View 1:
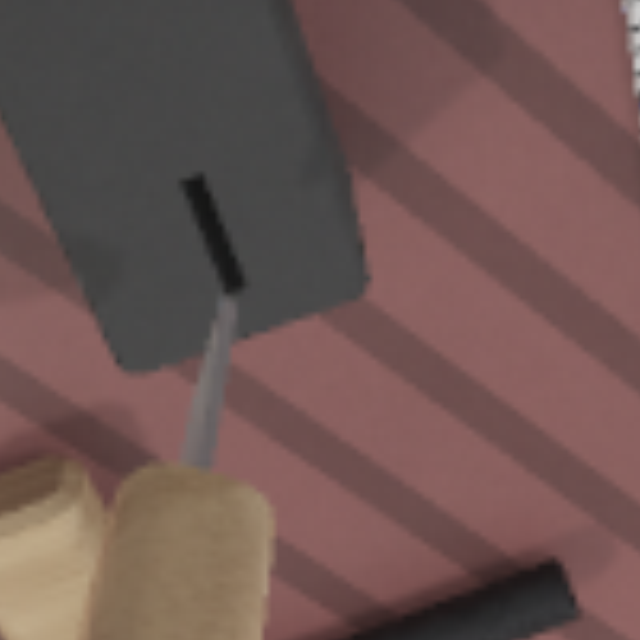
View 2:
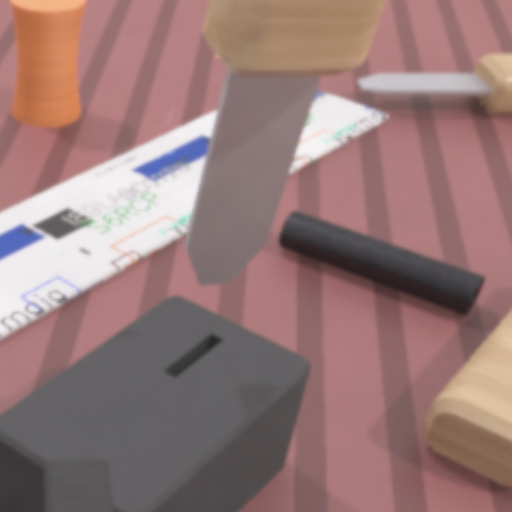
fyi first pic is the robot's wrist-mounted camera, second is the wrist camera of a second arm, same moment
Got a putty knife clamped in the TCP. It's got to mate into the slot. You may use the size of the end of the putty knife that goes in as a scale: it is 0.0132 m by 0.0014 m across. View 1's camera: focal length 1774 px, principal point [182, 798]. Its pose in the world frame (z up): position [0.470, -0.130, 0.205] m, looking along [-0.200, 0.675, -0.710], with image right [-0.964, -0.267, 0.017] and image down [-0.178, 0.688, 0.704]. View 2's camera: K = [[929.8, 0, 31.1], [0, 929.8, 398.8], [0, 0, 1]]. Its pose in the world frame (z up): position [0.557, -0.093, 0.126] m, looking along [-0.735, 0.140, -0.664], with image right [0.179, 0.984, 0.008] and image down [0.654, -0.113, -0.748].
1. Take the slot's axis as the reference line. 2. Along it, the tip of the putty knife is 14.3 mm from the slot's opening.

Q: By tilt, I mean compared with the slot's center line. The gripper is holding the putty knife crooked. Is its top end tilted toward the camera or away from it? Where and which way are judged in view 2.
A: toward
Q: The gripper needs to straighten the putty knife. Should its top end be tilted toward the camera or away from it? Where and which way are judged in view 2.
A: away
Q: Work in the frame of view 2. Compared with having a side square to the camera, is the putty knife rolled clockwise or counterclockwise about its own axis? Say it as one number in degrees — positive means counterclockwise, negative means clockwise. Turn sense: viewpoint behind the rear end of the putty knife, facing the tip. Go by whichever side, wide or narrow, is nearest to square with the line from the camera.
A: 28
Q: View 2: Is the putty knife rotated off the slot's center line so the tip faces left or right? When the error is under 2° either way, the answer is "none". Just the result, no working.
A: Left
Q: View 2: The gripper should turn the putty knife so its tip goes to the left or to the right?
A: So the tip goes to the right.
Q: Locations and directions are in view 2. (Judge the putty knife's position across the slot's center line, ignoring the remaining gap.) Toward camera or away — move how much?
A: 1 mm toward the camera.
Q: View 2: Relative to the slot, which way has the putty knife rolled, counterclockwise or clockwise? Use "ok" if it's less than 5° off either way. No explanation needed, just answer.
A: Clockwise
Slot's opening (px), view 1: [214, 235]
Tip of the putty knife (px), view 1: [219, 317]
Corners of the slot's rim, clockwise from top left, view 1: [179, 181], [202, 173], [248, 287], [226, 295]
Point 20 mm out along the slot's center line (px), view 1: [220, 330]
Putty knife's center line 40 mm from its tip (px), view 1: [180, 556]
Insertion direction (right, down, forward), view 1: [-0.02, -0.70, 0.71]
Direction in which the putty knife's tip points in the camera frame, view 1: [0.10, -0.71, 0.69]
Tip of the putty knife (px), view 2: [213, 283]
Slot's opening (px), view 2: [194, 355]
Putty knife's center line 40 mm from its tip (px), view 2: [281, 50]
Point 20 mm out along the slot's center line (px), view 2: [209, 256]
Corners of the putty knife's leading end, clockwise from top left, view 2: [198, 282], [227, 280], [228, 283], [199, 285]
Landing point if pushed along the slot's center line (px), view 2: [202, 351]
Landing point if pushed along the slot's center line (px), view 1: [215, 251]
